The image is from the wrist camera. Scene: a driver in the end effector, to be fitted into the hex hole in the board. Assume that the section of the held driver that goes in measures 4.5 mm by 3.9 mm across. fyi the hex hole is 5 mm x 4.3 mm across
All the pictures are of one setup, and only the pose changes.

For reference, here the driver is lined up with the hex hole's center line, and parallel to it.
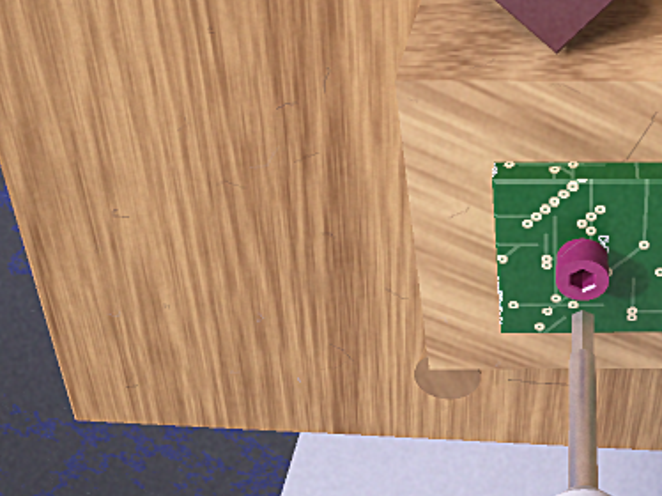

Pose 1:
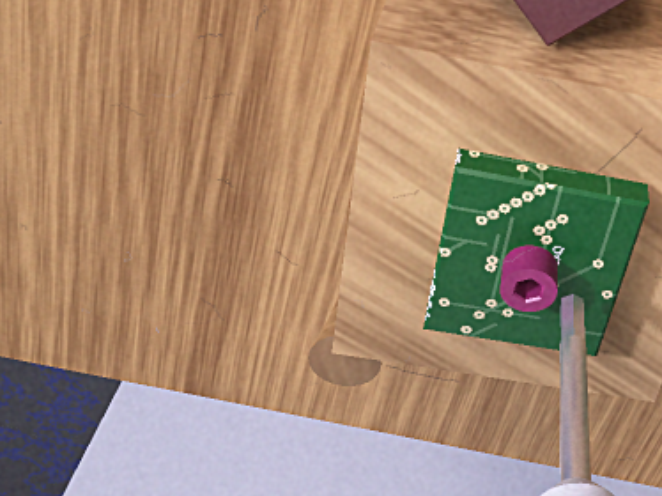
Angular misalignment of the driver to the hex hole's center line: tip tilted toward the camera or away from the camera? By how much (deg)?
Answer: toward, 2.4°

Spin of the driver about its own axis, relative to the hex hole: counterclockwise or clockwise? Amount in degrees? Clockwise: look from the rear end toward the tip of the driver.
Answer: counterclockwise, 7.8°

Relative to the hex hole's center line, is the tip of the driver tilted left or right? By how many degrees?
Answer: left, 1.2°

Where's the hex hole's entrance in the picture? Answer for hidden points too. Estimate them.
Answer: (528, 290)

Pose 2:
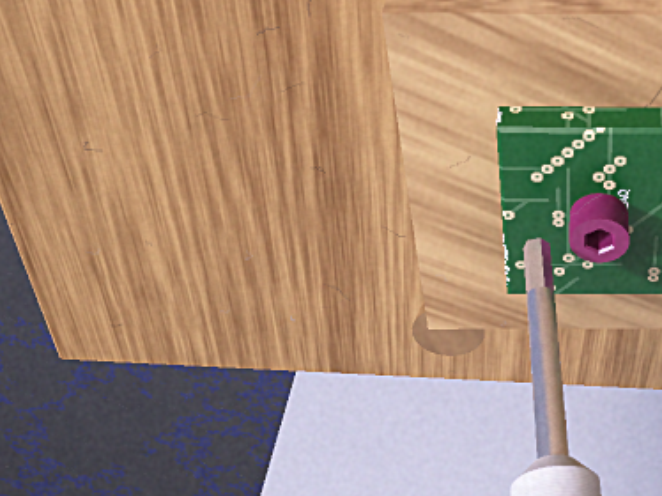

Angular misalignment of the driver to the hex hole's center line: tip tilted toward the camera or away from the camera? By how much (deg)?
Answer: toward, 9.1°

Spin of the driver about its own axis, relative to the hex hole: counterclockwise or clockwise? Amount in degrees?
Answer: clockwise, 18.4°

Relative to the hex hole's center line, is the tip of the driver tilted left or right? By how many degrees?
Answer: left, 5.5°

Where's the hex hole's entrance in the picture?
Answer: (599, 241)

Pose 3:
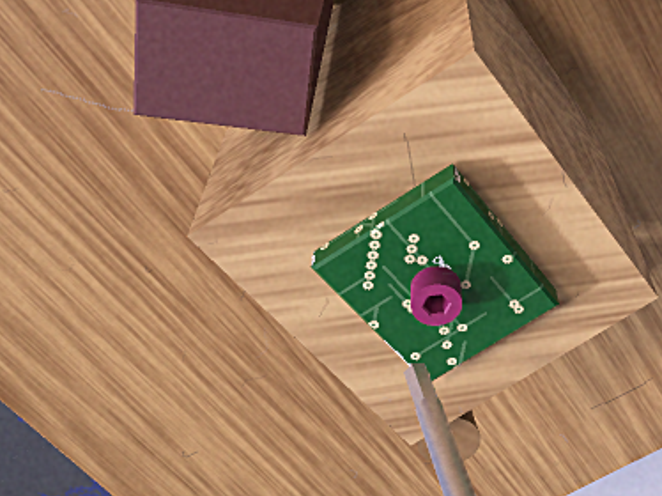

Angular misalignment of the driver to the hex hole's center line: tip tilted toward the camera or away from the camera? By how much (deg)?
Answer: away, 1.2°

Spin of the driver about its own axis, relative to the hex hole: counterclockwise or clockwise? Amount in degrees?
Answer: clockwise, 16.2°

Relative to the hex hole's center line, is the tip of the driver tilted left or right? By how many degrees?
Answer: left, 12.0°

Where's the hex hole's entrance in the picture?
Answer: (436, 305)

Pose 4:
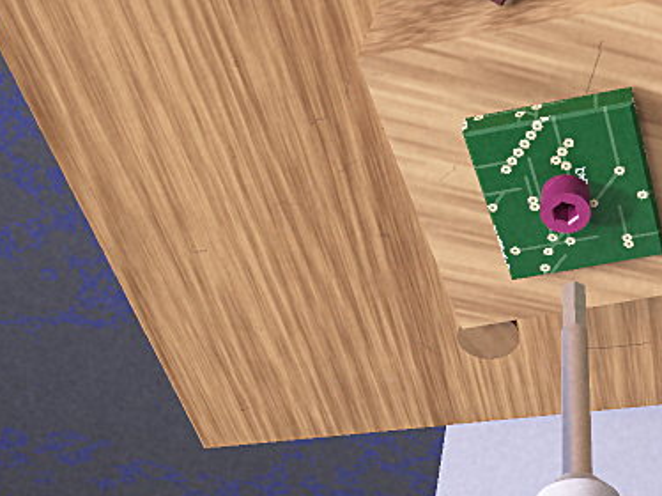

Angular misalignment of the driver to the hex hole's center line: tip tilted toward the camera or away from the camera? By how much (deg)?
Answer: toward, 6.0°

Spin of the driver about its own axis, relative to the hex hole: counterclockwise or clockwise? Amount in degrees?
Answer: clockwise, 14.8°

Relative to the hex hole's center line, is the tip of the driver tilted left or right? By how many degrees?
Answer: left, 1.3°

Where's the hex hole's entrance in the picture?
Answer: (565, 213)

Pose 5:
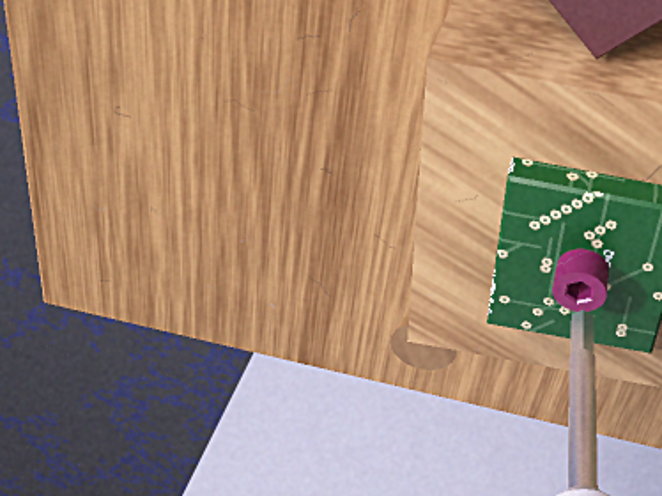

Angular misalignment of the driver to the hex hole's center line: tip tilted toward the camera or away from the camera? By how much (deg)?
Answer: away, 3.4°

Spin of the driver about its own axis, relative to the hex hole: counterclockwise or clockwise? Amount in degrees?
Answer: counterclockwise, 5.4°

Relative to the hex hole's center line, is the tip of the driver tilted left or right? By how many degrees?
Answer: left, 5.7°

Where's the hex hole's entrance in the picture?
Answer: (579, 292)

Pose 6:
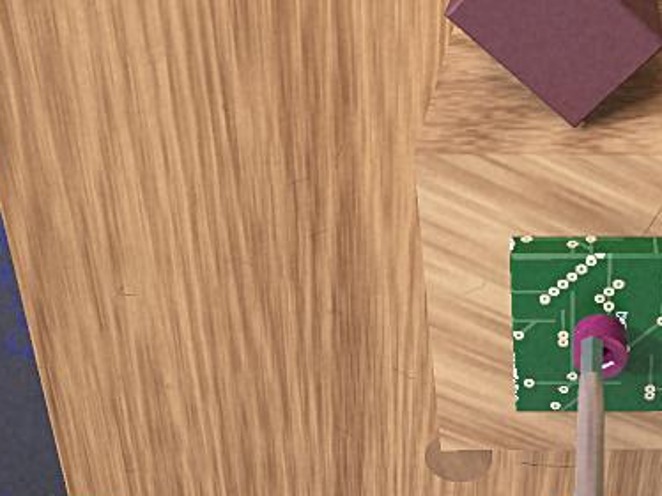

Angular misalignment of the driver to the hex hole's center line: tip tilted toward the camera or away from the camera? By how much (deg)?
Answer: 0.0°

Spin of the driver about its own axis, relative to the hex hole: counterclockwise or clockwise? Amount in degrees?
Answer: 0.0°

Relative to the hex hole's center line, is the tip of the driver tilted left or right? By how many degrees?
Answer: right, 1.3°

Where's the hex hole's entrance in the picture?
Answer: (600, 357)

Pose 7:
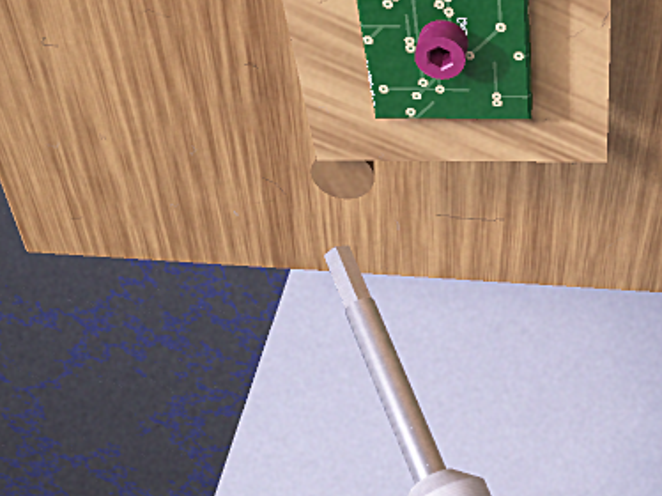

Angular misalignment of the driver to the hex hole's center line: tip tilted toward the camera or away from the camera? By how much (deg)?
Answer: toward, 8.0°

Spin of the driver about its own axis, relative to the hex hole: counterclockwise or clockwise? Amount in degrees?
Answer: counterclockwise, 1.2°

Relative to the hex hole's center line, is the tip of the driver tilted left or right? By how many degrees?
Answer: left, 31.1°

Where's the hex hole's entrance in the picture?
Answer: (439, 58)
